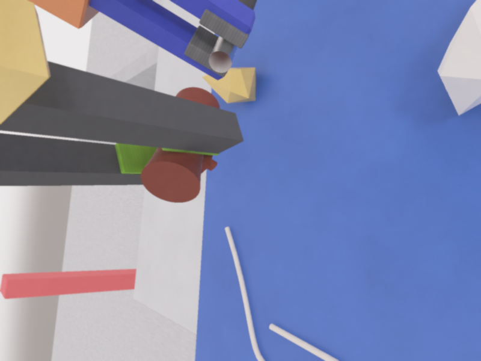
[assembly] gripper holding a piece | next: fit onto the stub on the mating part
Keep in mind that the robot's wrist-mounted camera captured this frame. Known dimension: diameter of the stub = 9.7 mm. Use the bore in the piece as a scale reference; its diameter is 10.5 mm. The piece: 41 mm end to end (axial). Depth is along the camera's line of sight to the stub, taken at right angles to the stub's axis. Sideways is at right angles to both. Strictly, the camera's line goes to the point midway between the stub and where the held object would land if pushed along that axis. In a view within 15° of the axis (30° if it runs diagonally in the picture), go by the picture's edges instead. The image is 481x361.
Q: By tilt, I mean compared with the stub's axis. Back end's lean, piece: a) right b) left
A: a

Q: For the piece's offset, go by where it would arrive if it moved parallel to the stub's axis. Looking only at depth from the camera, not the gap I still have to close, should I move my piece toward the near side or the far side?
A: Toward the near side.

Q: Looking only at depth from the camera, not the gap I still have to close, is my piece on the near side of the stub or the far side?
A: It's on the far side.

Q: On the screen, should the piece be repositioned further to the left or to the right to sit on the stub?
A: It should be repositioned further to the right.
